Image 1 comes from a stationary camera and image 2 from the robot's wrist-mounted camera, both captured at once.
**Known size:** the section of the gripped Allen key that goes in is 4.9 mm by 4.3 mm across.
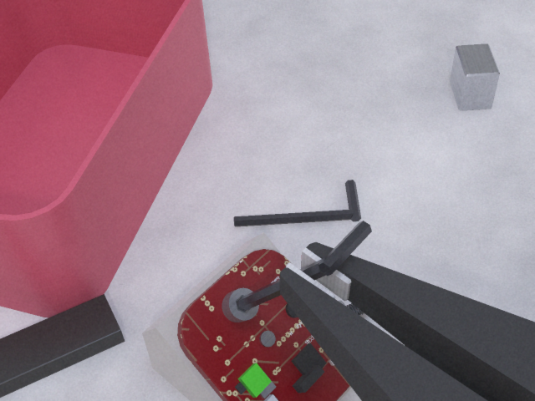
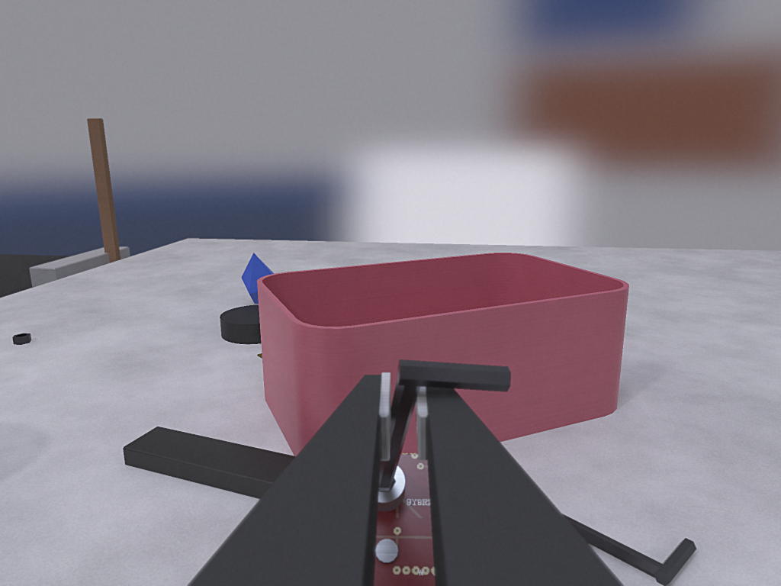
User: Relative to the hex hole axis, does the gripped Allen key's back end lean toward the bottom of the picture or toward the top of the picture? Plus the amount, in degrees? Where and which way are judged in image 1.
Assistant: Up, 3°
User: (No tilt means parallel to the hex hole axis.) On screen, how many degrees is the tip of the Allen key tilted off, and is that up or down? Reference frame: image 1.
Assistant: 3°, down
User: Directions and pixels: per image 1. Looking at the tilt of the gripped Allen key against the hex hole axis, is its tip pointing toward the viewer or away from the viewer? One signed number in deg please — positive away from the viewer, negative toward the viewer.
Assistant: -7
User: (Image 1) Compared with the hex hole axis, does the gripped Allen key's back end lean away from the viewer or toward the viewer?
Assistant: Away
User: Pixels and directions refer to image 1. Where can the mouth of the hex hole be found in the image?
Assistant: (244, 304)
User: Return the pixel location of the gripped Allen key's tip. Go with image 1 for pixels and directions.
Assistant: (244, 303)
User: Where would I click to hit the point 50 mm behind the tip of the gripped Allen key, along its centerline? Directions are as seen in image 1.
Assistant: (322, 267)
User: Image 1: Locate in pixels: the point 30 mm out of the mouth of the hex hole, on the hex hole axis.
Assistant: (279, 291)
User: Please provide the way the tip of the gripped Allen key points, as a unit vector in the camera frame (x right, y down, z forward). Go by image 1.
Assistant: [-0.48, 0.32, 0.82]
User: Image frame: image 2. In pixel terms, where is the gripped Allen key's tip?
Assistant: (384, 480)
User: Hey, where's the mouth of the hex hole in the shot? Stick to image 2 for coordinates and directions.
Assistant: (383, 481)
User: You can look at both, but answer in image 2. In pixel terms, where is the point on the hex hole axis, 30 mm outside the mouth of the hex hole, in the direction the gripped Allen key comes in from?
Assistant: (379, 429)
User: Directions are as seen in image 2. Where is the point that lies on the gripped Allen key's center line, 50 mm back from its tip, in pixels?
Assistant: (408, 383)
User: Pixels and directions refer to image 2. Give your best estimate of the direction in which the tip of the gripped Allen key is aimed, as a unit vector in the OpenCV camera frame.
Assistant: [-0.11, 0.63, 0.77]
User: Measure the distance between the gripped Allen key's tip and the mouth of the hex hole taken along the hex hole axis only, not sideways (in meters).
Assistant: 0.000 m
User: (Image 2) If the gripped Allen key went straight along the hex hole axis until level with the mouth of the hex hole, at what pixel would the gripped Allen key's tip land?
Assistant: (384, 480)
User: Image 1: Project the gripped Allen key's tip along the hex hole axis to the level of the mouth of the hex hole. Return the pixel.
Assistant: (244, 303)
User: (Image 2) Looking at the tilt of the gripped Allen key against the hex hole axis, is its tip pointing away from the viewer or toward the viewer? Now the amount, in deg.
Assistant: Away, 1°
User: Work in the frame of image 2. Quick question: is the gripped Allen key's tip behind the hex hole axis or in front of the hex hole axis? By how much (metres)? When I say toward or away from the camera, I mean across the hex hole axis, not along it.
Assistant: 0.000 m
